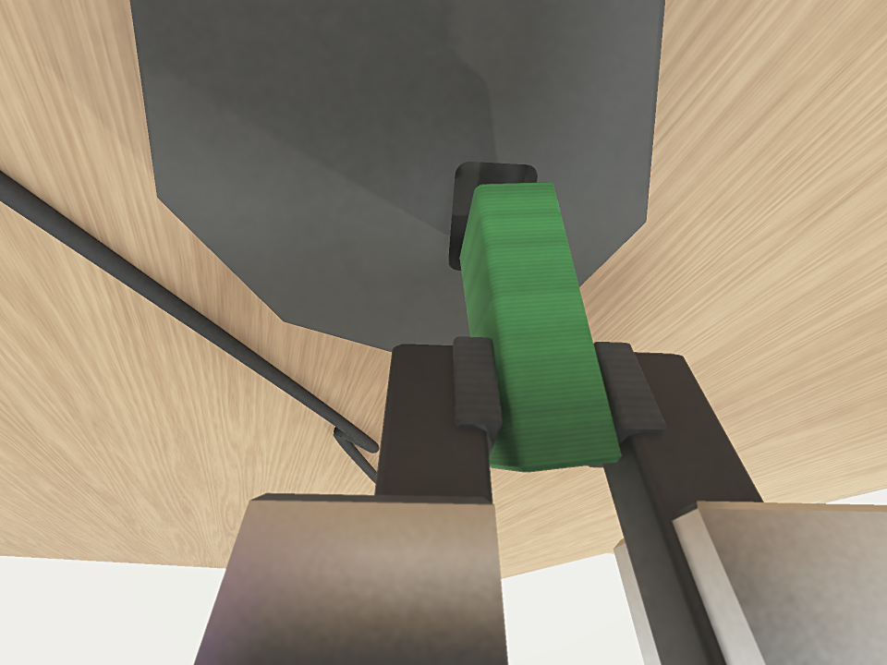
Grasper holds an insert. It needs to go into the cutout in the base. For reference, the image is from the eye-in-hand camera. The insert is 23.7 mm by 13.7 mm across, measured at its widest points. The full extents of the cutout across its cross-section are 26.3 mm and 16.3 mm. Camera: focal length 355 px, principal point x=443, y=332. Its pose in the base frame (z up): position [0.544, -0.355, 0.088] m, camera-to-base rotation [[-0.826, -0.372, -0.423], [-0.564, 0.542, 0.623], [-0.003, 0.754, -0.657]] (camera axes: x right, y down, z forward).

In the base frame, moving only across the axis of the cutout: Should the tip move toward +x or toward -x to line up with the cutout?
-x
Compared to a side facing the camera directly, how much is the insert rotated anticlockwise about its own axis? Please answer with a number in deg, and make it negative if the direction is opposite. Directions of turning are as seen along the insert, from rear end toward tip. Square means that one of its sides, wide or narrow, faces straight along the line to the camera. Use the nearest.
-19
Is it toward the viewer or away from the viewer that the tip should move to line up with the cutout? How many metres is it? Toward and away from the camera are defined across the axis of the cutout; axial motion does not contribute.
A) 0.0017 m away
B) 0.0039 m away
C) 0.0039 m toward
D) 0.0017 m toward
B
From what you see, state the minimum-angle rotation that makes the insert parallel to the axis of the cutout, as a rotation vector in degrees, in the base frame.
[15, 17, 0]
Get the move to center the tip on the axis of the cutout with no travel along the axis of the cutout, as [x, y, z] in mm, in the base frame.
[-1.4, 4.3, 0.0]
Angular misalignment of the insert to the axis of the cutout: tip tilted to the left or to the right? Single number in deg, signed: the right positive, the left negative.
-1
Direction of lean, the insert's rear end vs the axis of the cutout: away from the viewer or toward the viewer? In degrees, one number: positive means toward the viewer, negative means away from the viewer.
-23
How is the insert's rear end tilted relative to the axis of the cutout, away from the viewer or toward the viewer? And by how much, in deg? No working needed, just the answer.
23 degrees away
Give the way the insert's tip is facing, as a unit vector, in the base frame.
[0.30, -0.25, -0.92]
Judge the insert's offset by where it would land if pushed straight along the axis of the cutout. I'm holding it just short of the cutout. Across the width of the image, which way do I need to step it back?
To the left.
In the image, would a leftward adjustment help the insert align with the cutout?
Yes
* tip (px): x=499, y=224
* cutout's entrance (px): x=488, y=224
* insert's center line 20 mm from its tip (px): x=517, y=319
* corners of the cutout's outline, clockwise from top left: x=456, y=160, x=540, y=165, x=513, y=272, x=447, y=270
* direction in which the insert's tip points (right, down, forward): [-0.10, -0.94, 0.32]
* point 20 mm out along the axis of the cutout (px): x=497, y=285
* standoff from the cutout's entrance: 0.0071 m
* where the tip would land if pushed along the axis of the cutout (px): x=496, y=205
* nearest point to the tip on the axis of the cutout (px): x=491, y=243
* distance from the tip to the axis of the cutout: 0.0045 m
